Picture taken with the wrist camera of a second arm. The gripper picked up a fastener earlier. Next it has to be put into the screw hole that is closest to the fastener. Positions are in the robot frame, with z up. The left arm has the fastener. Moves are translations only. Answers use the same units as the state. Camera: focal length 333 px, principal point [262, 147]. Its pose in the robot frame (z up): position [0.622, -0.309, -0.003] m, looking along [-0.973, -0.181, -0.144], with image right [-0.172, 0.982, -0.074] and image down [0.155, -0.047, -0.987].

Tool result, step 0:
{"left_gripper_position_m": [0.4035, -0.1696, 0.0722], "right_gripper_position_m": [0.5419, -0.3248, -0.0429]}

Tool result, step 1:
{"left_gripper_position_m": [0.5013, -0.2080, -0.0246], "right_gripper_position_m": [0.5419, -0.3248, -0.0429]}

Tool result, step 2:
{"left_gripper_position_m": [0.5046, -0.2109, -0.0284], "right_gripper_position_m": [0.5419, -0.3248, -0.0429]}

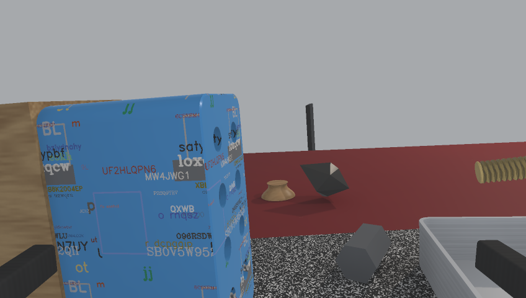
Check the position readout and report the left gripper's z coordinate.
-0.0284
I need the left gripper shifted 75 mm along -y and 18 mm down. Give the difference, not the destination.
[0.0000, -0.0750, -0.0180]
